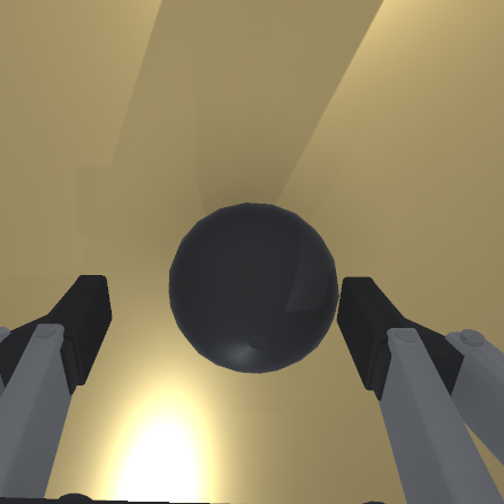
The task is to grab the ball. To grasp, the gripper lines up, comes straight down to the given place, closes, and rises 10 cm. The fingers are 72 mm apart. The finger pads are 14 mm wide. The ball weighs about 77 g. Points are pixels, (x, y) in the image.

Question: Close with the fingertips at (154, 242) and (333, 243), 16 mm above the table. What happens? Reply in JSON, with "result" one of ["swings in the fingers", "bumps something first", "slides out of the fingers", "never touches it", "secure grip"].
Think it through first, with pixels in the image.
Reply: Way in: clear.
The fingers overlap it by 46 mm from their tips.
Width at the pads: 61 mm
Once gripped, the pads press on it about 10° from head-on.
Weight: about 77 g
Center of mass: (251, 285), 11 mm horizontally from the middle of where it's gripped
The pads can hold that.
Answer: {"result": "secure grip"}
